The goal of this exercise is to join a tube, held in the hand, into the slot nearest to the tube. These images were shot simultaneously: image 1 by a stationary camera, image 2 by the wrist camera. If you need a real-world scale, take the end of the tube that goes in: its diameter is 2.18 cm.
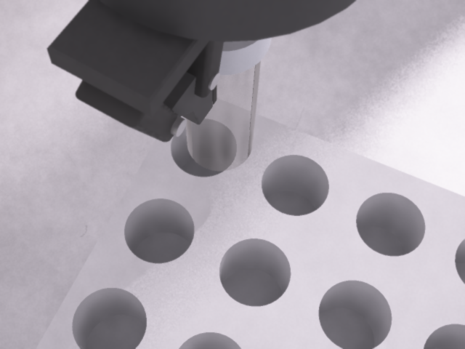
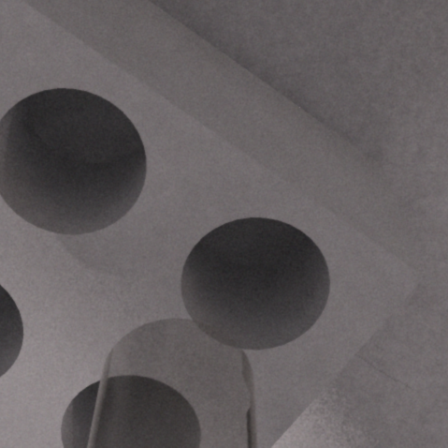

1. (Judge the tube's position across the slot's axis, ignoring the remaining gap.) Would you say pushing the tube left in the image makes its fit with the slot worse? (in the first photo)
No
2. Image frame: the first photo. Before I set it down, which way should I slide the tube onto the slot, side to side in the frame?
Left
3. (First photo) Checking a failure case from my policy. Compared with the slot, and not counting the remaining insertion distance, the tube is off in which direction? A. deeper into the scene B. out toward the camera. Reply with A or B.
B
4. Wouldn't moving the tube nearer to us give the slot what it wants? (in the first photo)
No
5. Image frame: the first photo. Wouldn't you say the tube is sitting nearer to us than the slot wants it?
Yes
